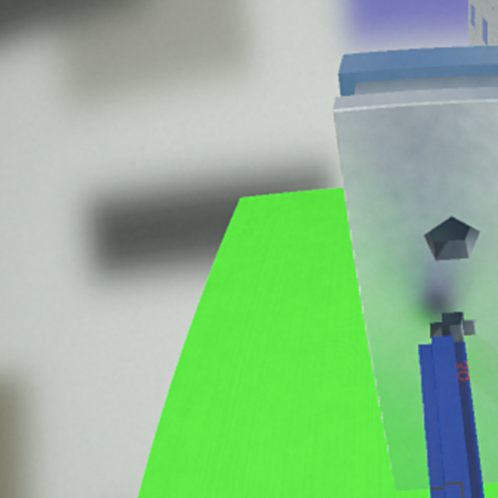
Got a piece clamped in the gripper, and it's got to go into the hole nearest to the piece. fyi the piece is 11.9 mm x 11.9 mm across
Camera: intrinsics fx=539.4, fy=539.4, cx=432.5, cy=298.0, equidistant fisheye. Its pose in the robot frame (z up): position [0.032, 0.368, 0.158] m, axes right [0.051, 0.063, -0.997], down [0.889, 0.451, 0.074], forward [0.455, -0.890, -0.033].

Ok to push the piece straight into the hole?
Not yet. Tilt the piece's tail end 12° towards the camera, pivoting on its tip. Shift the piece 0.0037 m right and 0.0011 m away from the camera. Then push it straight in.
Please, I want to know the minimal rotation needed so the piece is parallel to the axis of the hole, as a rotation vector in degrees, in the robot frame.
[0, 0, 12]
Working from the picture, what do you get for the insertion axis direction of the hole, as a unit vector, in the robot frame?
[-0.26, -0.97, 0.00]
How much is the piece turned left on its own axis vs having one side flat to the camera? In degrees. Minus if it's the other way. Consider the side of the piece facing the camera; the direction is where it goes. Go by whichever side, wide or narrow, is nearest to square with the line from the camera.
-5
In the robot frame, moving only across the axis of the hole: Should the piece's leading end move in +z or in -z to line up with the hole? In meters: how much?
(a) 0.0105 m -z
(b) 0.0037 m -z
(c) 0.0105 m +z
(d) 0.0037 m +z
b
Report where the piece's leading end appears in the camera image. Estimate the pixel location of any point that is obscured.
(441, 348)
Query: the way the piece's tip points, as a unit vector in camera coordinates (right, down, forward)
[-0.08, -0.81, 0.58]
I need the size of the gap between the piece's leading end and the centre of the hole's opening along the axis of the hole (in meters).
0.0074 m
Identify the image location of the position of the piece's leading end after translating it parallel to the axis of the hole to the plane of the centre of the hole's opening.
(439, 327)
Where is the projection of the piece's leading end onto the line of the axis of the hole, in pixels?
(455, 349)
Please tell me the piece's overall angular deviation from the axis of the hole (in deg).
12°
